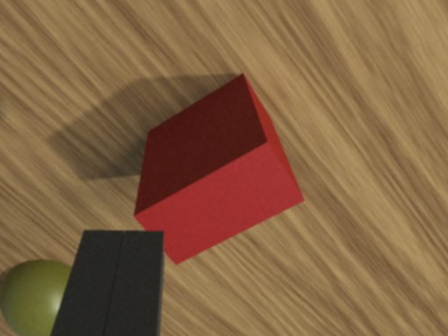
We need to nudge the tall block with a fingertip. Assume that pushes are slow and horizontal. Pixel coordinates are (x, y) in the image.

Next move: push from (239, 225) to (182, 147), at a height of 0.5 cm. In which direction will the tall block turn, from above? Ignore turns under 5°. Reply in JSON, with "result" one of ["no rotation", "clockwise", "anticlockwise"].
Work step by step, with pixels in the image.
In the image, it goes mostly up.
The center of mass is at (212, 160). Projected to the push's height, it's at (209, 128).
The push's line passes left of the center of mass.
Pushing up, left of the center of mass, turns it clockwise.
Answer: {"result": "clockwise"}
